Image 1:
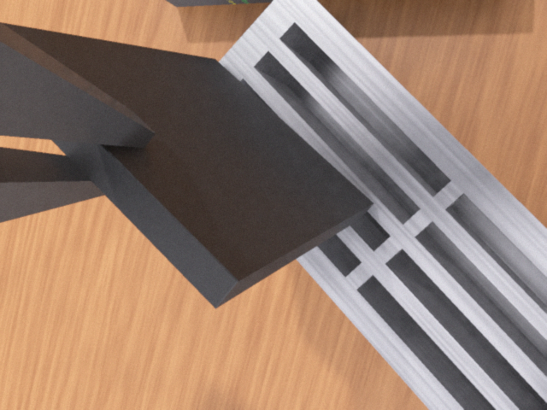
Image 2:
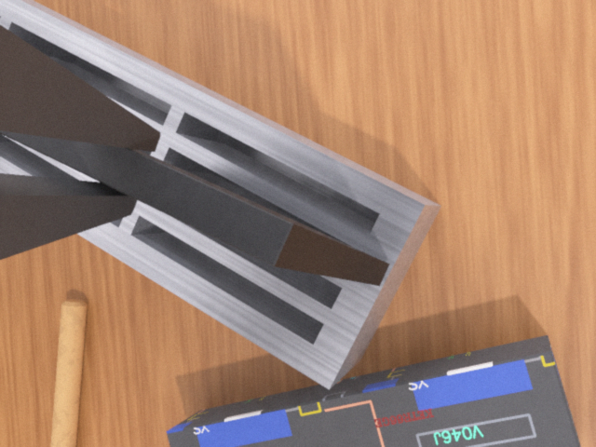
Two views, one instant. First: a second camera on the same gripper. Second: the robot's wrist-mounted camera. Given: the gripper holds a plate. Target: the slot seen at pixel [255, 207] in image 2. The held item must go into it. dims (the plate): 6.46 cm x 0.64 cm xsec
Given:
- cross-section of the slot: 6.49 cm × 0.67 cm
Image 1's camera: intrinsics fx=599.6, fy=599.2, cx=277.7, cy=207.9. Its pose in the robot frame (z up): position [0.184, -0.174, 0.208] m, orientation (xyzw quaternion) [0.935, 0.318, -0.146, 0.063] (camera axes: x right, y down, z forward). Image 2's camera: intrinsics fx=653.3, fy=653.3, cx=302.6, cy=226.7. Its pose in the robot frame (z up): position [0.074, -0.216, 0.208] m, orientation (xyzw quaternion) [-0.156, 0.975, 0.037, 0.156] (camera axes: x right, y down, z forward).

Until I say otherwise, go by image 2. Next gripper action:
Swing the plate's tail end 8° toward the bottom of the picture and 2° further from the camera, pivoting on its leading end. Turn it 4° clockwise, as seen from its tail end. Move the plate 5.3 mm toward the top of the picture and 7.6 mm further from the camera. Then guide it straight in.
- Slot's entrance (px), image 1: (306, 162)
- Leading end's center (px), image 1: (285, 136)
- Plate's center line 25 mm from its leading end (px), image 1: (249, 140)
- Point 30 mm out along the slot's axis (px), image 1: (273, 156)
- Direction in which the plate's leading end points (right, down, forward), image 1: [0.39, -0.15, 0.91]
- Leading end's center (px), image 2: (278, 225)
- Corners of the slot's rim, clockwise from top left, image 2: (169, 147), (360, 251), (349, 273), (160, 167)
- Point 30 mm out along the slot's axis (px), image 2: (207, 206)
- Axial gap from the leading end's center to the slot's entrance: 2.3 mm
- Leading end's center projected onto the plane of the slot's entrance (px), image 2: (281, 225)
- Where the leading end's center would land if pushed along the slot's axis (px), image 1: (288, 137)

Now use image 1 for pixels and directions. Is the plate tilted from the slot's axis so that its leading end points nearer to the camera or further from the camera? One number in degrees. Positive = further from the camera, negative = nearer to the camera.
-3

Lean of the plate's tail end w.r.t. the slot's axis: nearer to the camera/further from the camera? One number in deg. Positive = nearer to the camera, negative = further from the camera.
-3
